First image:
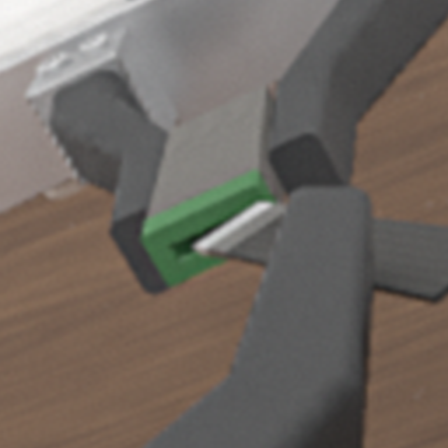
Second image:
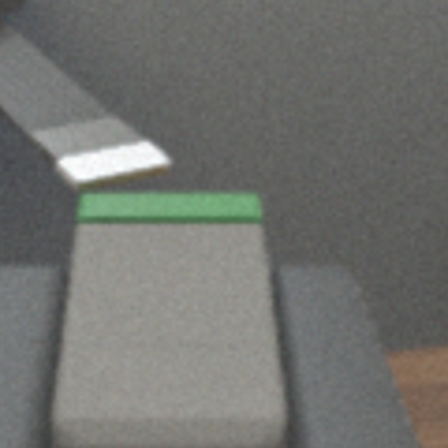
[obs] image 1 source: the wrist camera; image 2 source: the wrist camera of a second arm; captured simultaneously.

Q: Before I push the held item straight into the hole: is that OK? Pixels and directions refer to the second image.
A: No. Tilt the held item's back end 29° right and 6° away from the camera, pivoting on its tip. Move the held item 4 mm right and 2 mm away from the camera. Then guide it straight in.

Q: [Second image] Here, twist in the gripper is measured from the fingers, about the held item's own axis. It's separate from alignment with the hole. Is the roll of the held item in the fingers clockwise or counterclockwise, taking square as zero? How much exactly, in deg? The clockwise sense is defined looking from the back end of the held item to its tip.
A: Counterclockwise, 31°
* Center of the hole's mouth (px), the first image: (212, 236)
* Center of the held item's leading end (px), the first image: (229, 228)
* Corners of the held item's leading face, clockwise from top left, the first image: (194, 245), (259, 202), (264, 210), (199, 253)
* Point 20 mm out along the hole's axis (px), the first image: (199, 313)
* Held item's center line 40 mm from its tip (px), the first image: (384, 253)
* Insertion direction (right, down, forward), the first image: [-0.07, -0.41, 0.91]
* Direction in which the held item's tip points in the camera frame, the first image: [-0.45, -0.08, 0.89]
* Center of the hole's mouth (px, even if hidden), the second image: (169, 232)
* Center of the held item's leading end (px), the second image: (124, 176)
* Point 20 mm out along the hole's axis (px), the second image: (169, 147)
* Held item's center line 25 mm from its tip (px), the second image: (7, 68)
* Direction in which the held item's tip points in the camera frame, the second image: [0.48, 0.48, -0.74]
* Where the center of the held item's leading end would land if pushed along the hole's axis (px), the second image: (122, 206)
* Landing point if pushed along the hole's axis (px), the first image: (233, 204)
